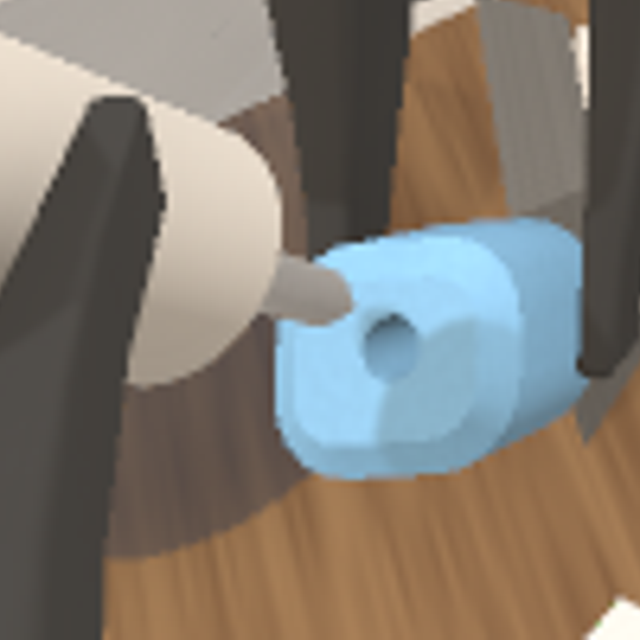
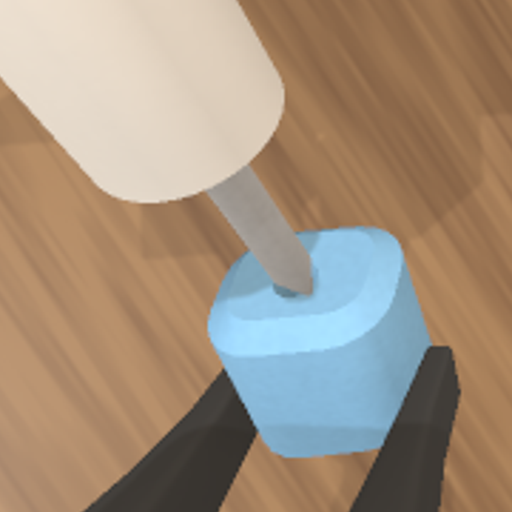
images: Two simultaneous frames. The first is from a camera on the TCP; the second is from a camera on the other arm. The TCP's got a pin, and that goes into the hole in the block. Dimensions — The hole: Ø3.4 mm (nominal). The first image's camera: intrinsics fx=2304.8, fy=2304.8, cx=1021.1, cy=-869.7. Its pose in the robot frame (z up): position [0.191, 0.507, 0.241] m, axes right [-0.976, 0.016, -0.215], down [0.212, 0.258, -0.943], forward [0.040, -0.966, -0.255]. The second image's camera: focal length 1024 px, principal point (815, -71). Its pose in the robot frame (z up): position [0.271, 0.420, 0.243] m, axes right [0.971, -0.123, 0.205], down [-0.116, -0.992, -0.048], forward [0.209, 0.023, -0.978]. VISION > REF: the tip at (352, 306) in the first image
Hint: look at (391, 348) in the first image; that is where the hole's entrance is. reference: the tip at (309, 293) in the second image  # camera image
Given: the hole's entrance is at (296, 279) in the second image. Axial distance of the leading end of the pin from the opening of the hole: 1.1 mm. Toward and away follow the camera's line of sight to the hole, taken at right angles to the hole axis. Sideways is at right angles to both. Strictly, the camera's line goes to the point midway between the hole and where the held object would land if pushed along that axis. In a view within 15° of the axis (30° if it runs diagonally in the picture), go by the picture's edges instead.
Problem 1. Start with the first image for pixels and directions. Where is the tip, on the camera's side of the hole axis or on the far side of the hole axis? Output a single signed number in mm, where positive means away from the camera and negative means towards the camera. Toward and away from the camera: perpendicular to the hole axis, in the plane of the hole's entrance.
1

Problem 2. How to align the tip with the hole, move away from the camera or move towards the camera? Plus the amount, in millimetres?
towards, 1 mm

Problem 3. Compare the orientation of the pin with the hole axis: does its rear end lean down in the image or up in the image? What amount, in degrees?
up, 11°

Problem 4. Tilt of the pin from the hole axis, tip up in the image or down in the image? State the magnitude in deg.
down, 11°

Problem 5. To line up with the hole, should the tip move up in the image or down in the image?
down

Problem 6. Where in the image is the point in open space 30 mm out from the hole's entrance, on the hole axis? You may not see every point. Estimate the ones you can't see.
(138, 432)

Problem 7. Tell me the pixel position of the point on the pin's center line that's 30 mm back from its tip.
(110, 233)

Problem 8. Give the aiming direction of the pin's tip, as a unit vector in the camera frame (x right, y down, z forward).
[0.12, 0.54, 0.84]

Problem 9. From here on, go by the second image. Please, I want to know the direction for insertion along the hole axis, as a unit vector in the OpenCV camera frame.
[-0.03, 0.82, 0.57]

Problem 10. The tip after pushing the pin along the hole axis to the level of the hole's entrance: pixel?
(313, 302)

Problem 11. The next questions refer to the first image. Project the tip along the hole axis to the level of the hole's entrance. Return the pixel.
(359, 304)
